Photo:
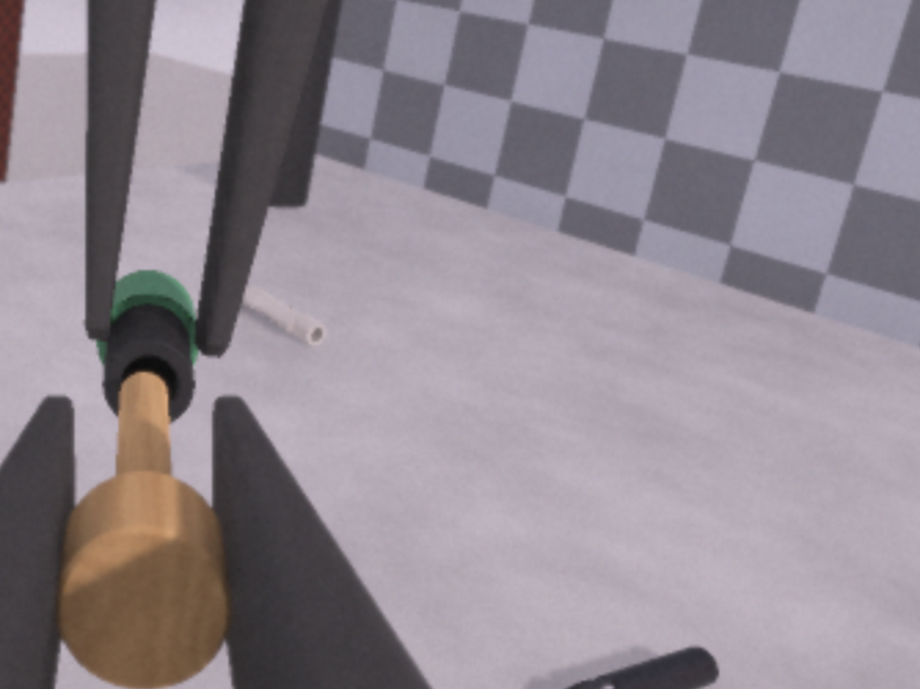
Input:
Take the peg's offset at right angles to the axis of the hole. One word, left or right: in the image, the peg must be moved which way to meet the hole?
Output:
right
